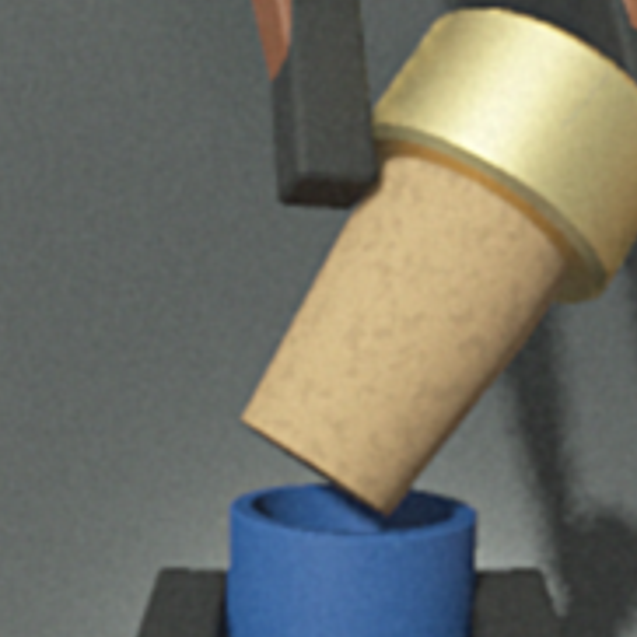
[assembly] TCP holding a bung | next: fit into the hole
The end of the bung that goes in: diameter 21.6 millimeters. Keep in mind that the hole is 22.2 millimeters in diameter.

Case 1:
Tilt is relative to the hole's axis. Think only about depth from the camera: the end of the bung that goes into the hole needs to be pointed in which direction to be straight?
Away from the camera
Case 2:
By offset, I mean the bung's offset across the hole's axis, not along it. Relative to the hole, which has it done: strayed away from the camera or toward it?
toward
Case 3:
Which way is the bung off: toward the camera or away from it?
Toward the camera, 9.5 mm.
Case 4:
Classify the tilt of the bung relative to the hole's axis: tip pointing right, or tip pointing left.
Left
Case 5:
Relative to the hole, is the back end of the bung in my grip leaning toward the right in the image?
Yes
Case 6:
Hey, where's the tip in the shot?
(314, 468)
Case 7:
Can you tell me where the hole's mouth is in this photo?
(354, 506)
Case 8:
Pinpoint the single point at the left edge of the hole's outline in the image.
(250, 502)
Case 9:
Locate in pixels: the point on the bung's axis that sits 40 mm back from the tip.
(523, 145)
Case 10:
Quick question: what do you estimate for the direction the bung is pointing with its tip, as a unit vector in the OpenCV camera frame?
[-0.55, 0.80, -0.25]
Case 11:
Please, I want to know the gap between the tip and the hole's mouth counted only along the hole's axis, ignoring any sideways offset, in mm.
5.8 mm
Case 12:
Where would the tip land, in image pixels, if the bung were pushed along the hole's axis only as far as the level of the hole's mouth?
(312, 526)
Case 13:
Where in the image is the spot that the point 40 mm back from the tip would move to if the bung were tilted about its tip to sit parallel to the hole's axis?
(328, 57)
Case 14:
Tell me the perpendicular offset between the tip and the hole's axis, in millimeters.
10.4 mm
